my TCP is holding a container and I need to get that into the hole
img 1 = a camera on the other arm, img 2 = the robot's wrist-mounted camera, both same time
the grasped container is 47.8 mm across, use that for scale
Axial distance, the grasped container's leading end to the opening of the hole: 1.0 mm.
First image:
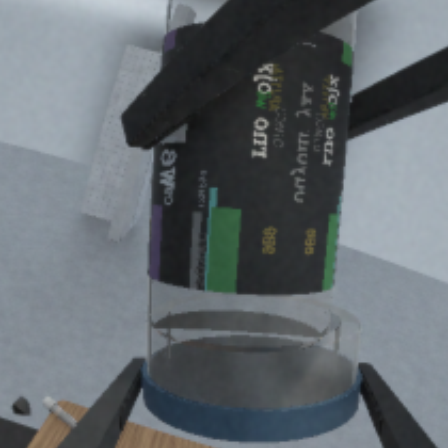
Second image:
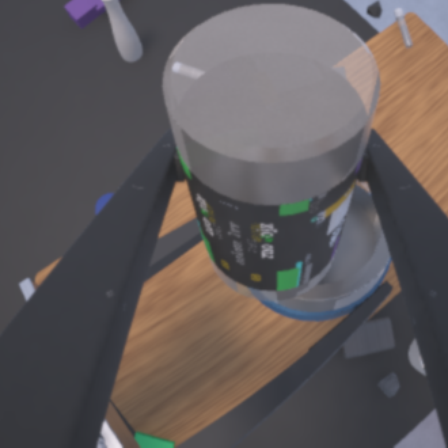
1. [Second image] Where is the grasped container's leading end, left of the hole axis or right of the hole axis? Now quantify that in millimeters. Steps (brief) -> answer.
Leading end at [271, 242], hole at [315, 222]
Gap along the axis ≈ 1.0 mm
Pushed straight in, it lands at [271, 243]
Its miss has a component of 44.2 px left
Scale that way ≈ 2.64 px/mm
Offset = 44.2 / 2.64 = 16.7 mm
Final answer: 16.7 mm left
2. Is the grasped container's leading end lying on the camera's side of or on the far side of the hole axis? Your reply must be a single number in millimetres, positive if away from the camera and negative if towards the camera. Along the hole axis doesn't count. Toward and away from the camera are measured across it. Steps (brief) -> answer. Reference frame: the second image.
The second image: leading end at [271, 242], hole at [315, 222]
The first image: leading end at [237, 328], hole at [254, 315]
Let g be the gap along the axis, d the offset away from the second image's camera, and s the offset to the right in the second image
s ≈ -16.7 mm
In the second image it looks -8.9 mm out along the axis: 0.45 g + 0.89 d + 0.09 s = -8.9
In the first image it looks -3.6 mm out along the axis: 0.97 g + 0.16 d + 0.19 s = -3.6
Solving: g = 1.0 mm, d = -8.8 mm
Final answer: -8.8
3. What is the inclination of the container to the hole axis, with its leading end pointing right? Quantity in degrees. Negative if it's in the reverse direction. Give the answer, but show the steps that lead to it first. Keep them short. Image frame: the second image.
Leading end at [271, 242]
50 mm back along its center line: [271, 170]
If it were straight, that would be at [264, 170]
The difference has a component of 7.1 px right
At about 3.53 px/mm, that's 7.1 / 3.53 = 2.0 mm
Its back end leans asin(2.0 / 50) = 2° that way, so its leading end points left
Final answer: -2
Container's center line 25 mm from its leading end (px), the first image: [243, 233]
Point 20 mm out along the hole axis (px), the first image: [256, 247]
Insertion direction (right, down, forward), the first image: [-0.05, 0.96, 0.29]
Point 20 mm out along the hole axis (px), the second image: [317, 197]
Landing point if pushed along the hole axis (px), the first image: [237, 332]
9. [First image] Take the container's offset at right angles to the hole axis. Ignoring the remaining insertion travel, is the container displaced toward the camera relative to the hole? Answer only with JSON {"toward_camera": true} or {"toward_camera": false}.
{"toward_camera": true}
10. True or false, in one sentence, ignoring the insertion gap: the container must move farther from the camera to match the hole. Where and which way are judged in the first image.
True, it must move farther from the camera.
